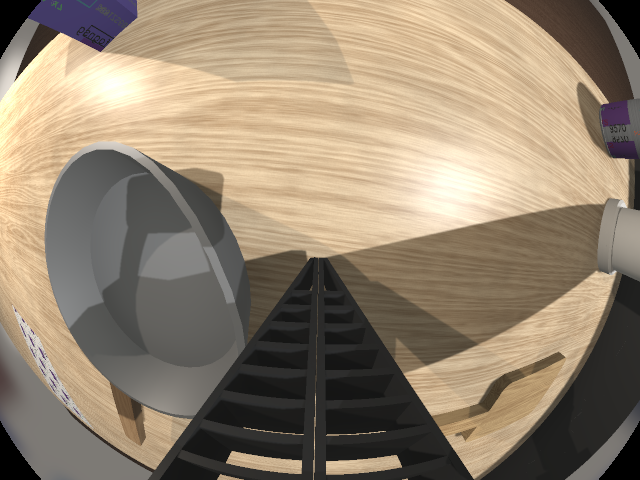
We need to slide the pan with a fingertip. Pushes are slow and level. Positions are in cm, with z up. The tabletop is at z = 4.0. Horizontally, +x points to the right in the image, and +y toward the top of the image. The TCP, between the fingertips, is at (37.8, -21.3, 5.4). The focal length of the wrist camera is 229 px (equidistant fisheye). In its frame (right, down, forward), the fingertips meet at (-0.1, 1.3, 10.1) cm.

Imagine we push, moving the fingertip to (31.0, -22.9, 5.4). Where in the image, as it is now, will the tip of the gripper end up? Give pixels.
(188, 293)

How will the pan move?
It slides along with almost no turn.
